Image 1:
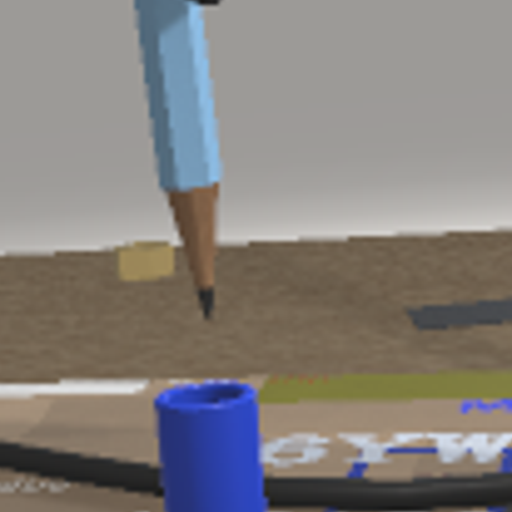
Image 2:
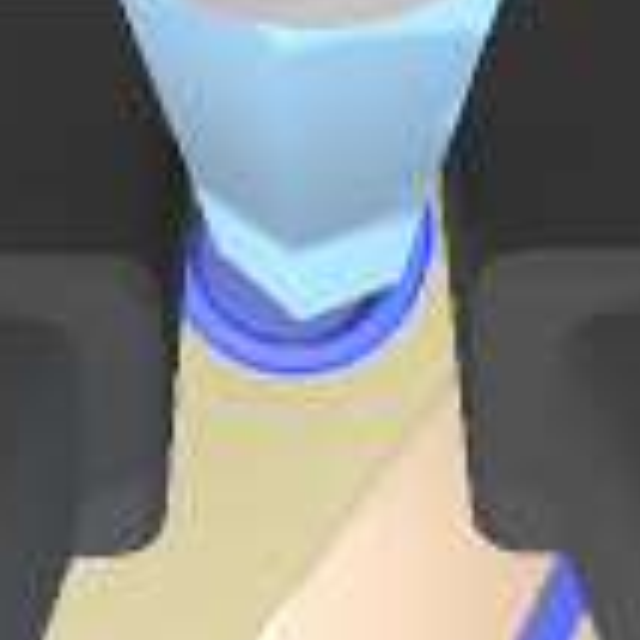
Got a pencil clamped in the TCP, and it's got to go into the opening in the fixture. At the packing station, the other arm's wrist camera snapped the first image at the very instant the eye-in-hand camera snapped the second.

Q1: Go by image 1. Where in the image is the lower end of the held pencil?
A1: [208, 319]
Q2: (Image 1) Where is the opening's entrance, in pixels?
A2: [205, 393]
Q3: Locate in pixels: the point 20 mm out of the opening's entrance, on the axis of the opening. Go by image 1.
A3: [192, 254]
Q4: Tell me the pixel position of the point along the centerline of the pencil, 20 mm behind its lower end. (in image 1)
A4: [190, 178]
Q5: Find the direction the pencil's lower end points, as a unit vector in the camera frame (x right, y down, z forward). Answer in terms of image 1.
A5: [0.14, 0.93, 0.34]
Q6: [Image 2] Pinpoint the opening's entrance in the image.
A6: [295, 226]
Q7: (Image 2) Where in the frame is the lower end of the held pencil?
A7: [317, 254]
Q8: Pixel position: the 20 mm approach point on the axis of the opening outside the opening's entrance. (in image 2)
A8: [303, 204]
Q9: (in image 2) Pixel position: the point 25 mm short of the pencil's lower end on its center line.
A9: [317, 194]
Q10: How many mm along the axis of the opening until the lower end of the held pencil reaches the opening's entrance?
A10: 10.4 mm
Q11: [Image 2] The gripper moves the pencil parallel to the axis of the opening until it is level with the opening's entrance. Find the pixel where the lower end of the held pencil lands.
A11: [312, 262]
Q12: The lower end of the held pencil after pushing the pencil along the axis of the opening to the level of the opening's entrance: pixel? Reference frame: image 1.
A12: [215, 390]
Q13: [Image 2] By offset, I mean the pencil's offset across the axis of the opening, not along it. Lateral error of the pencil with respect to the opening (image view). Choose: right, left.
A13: Right
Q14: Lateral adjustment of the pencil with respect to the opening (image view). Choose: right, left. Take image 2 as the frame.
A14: Left
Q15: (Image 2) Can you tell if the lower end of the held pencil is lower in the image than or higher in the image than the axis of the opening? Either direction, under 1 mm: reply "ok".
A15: lower
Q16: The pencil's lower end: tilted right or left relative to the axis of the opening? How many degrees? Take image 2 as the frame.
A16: right, 1°
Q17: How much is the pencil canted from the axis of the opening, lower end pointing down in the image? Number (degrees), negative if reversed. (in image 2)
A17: 3
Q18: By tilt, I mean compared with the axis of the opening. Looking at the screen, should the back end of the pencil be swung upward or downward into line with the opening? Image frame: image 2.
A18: downward
